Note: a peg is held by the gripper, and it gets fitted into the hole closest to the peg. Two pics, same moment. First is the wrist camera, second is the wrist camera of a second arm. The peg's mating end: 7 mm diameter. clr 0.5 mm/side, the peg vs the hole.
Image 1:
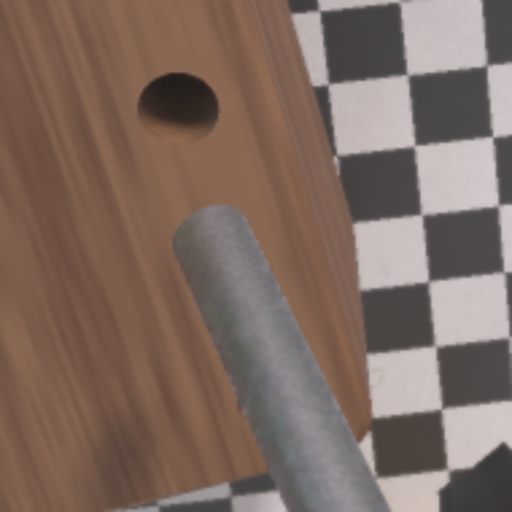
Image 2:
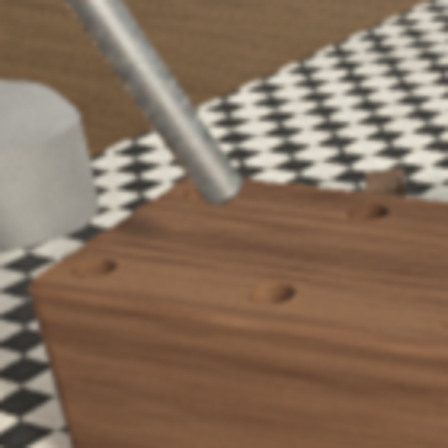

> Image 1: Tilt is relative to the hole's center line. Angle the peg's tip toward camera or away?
away
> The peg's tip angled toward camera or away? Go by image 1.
toward
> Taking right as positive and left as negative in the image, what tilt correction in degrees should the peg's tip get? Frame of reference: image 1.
20.3°
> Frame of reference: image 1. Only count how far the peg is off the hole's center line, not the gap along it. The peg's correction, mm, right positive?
-3.5 mm
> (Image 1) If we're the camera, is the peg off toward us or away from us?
away from us
